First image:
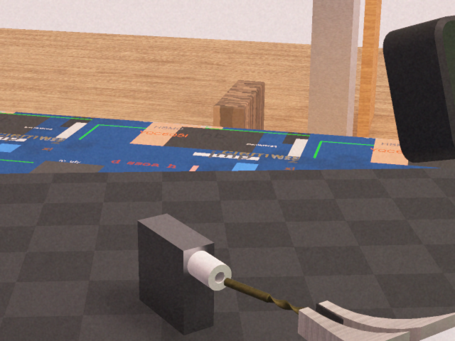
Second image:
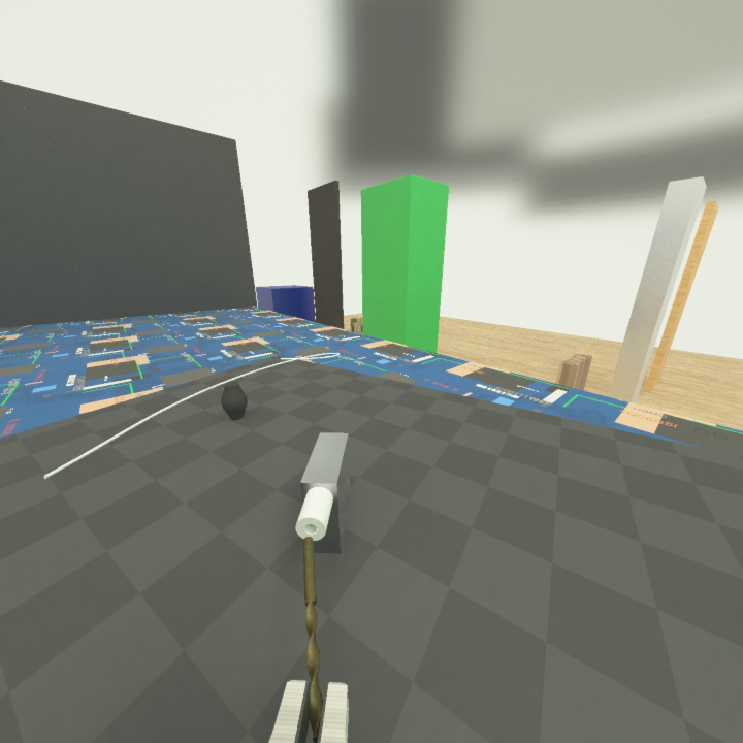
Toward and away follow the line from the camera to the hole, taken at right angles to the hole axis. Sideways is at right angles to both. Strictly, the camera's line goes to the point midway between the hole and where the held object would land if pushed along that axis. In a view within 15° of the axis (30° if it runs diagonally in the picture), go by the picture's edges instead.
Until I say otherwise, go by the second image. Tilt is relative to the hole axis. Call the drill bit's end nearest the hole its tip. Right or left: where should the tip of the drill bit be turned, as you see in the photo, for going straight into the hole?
right
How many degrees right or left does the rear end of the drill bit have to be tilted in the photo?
16° left.
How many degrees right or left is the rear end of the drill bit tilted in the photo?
16° right.
